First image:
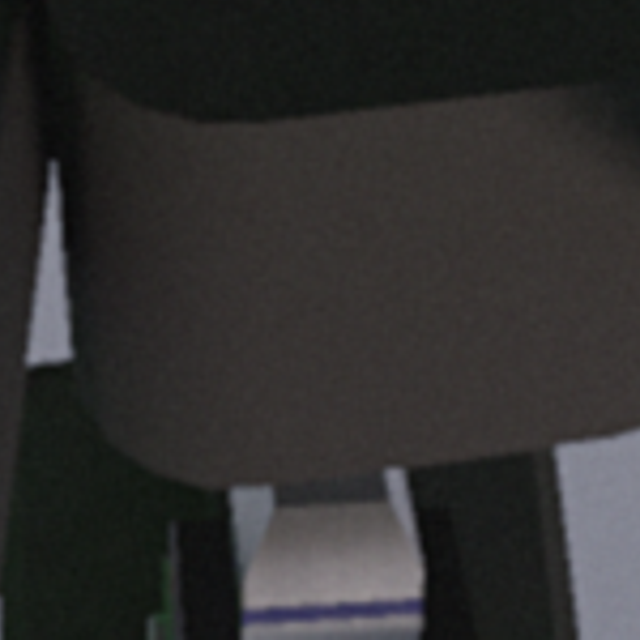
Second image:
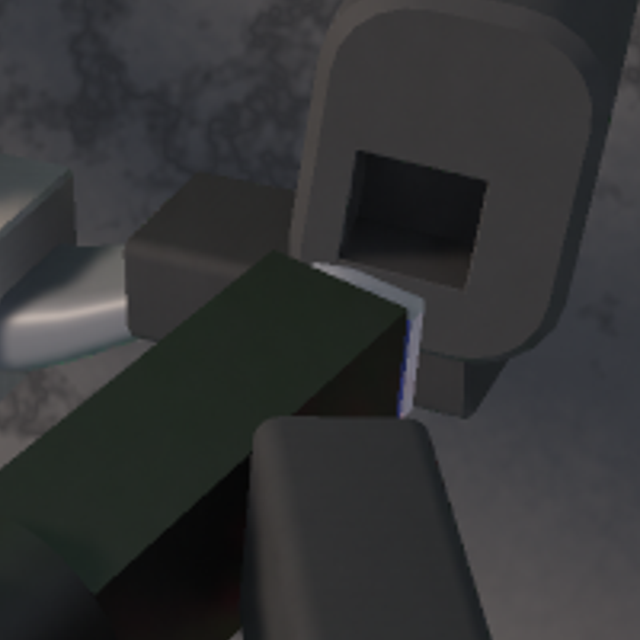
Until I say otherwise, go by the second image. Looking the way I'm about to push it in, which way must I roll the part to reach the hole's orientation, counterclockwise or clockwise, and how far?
Clockwise, 3°.

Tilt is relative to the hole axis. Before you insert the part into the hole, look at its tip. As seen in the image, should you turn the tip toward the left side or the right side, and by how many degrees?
The left side, 19 degrees

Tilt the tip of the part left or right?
Left

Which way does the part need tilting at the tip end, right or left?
Left

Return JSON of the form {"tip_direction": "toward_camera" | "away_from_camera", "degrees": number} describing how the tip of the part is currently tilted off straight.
{"tip_direction": "toward_camera", "degrees": 7}

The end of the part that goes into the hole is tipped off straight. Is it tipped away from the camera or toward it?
toward

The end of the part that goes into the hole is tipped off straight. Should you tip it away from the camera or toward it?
away
